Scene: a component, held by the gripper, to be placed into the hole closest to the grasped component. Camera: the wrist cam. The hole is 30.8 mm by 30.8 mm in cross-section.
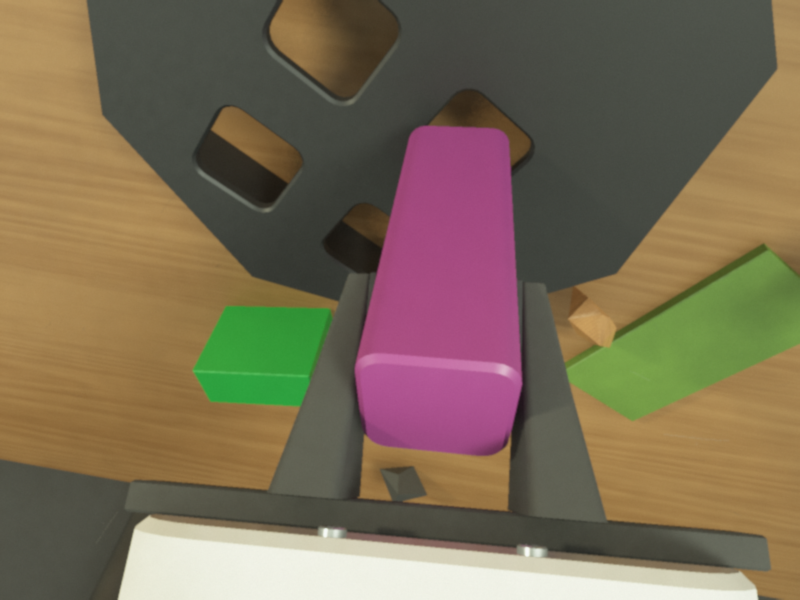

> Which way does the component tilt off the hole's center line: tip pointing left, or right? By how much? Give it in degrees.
0°

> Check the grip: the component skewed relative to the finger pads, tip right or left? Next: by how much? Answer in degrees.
1° right

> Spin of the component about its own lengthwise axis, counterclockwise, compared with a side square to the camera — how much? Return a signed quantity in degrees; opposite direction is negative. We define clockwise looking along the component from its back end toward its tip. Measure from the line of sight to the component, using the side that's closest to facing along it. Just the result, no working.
1

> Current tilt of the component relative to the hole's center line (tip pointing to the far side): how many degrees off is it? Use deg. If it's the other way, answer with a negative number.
0

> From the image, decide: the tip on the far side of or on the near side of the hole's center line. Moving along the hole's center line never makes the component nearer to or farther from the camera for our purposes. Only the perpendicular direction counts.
Far side

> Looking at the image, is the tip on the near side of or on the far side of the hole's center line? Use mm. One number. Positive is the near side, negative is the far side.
-2.7

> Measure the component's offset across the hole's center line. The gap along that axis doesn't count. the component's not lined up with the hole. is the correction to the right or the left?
to the right

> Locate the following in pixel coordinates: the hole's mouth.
x=469, y=152

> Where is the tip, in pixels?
x=456, y=170

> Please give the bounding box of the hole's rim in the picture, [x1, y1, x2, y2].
[402, 83, 539, 209]

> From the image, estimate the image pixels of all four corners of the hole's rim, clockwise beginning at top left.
x=467, y=83, x=539, y=148, x=471, y=209, x=402, y=155

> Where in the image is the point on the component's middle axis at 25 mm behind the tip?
x=452, y=216

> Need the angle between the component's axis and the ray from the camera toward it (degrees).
30

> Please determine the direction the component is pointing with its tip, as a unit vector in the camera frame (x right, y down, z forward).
[0.12, -0.69, 0.72]

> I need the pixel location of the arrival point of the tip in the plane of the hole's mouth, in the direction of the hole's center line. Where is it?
x=457, y=159
